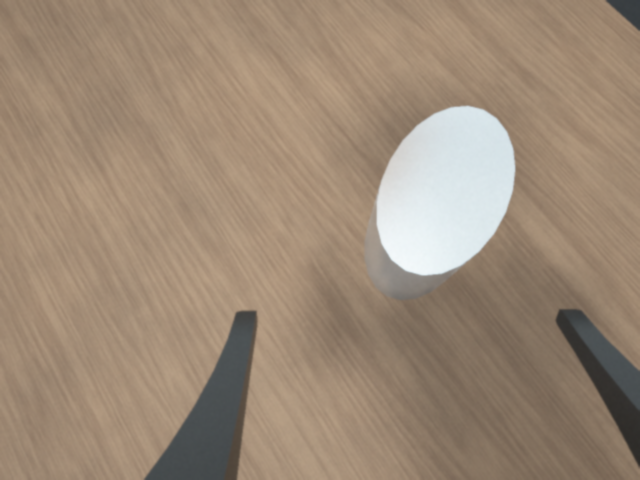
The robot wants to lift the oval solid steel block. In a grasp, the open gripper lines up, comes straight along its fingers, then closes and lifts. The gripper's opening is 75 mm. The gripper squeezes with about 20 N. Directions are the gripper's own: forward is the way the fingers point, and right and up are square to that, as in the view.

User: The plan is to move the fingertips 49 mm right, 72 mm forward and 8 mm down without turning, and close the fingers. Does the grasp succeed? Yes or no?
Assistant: No
